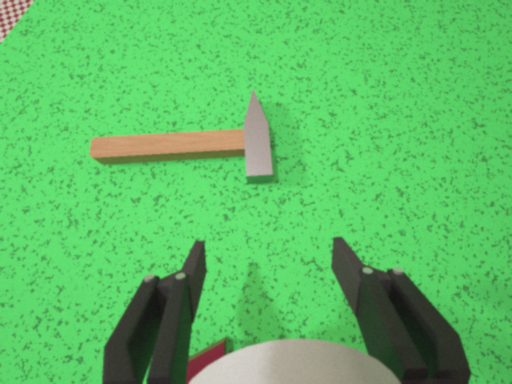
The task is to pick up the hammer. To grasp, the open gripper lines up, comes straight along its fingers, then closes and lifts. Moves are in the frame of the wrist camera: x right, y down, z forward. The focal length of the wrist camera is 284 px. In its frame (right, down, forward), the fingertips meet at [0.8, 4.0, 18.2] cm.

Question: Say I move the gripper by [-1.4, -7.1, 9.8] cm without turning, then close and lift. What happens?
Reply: It's held firmly, and lifts cleanly.
